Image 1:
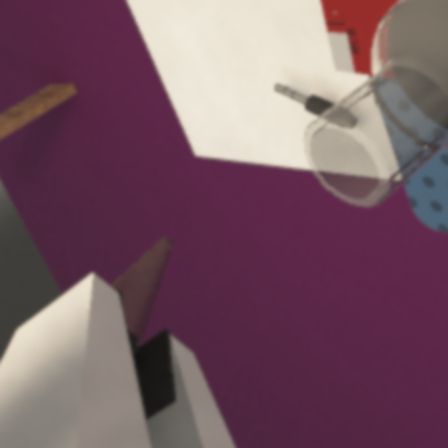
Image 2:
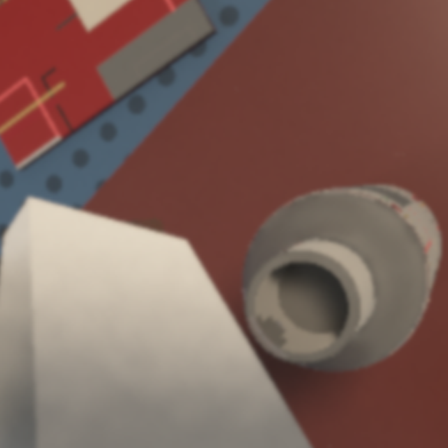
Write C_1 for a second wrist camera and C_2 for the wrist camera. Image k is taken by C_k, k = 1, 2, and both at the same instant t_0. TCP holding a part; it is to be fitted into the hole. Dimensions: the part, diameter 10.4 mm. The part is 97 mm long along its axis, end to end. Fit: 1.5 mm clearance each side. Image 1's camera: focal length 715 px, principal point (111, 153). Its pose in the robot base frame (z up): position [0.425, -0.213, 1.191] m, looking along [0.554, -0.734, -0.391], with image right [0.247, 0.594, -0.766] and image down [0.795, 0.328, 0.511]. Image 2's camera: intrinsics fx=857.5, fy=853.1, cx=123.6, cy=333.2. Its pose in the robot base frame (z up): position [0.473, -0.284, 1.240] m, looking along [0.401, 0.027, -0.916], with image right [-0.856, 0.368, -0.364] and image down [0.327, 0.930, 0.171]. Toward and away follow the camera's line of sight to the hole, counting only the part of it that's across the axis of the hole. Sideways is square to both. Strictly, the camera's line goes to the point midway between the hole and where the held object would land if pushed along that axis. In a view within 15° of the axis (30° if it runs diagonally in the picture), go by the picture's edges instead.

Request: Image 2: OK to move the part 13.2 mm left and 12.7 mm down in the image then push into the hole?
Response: No. That move goes the wrong way. Swing the part's tail end 14° right and 15° up in the image, pivoting on its leading end. Shift the part 13.2 mm right and 12.7 mm down in the image. Then slide it straight in.
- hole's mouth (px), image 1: (343, 163)
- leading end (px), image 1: (168, 240)
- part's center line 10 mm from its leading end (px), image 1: (136, 290)
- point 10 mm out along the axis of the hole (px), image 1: (301, 197)
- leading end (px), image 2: (156, 226)
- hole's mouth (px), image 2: (301, 307)
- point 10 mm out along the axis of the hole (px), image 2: (287, 318)
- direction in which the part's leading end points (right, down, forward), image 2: [0.56, -0.40, 0.72]
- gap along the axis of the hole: 25.2 mm
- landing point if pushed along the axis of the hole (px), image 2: (213, 217)
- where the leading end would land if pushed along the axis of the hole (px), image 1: (269, 163)
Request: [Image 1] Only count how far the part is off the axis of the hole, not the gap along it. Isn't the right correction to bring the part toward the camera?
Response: Yes
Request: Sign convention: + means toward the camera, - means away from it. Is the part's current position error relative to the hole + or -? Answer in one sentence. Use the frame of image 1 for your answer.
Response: The error is -.
